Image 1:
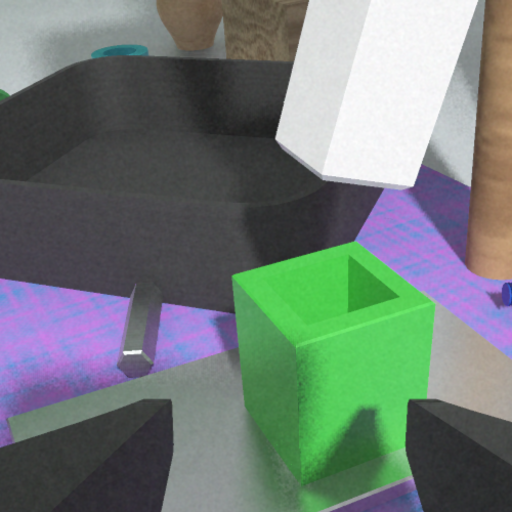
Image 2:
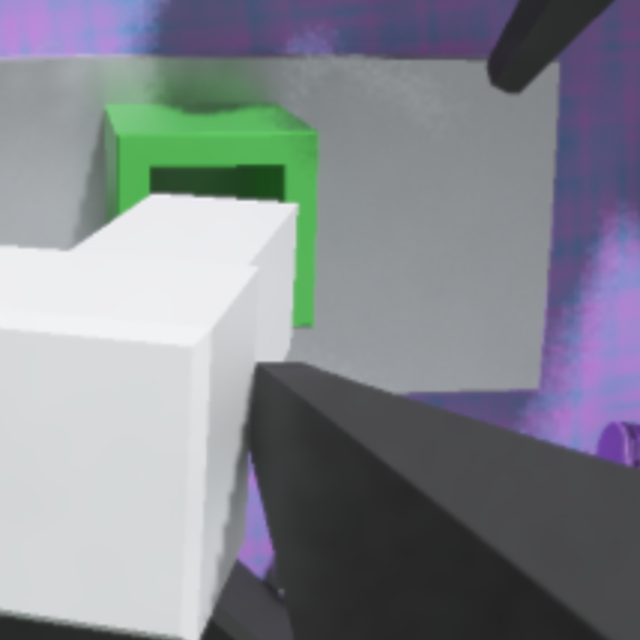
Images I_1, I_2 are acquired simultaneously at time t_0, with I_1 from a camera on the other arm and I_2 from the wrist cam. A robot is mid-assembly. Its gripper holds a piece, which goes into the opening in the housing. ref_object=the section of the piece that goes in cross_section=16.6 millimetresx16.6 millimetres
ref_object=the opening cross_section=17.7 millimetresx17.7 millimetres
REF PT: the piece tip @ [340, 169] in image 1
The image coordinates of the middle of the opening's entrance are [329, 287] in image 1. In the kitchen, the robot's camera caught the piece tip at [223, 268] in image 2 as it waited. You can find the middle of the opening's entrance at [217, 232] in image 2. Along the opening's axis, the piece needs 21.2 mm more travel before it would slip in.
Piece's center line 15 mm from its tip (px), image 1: [370, 70]
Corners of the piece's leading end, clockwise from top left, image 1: [282, 148], [356, 159], [401, 190], [322, 180]
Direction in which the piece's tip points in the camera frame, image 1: [-0.24, 0.83, 0.50]
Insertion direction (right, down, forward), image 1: [0.06, 0.79, 0.62]
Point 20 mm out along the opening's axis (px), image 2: [239, 269]
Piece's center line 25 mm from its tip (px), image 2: [174, 324]
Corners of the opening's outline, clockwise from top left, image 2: [149, 166], [286, 164], [283, 297], [150, 300]
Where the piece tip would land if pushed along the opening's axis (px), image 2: [202, 229]
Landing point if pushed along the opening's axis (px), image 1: [340, 285]
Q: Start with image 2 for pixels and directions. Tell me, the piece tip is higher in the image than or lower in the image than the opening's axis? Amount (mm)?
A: Higher, 0.4 mm
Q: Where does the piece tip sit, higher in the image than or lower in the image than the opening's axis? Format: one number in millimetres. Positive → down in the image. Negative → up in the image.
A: -0.4
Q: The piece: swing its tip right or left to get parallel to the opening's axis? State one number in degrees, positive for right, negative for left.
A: -19
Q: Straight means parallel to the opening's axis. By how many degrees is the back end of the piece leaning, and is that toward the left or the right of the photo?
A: 19°, toward the left.
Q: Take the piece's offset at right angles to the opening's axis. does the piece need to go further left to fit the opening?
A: no
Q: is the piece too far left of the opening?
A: yes
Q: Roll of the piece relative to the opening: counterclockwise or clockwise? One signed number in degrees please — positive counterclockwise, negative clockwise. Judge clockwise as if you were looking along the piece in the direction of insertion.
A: -1
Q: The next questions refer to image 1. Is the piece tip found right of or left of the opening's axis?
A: Right
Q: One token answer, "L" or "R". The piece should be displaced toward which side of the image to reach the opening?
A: L
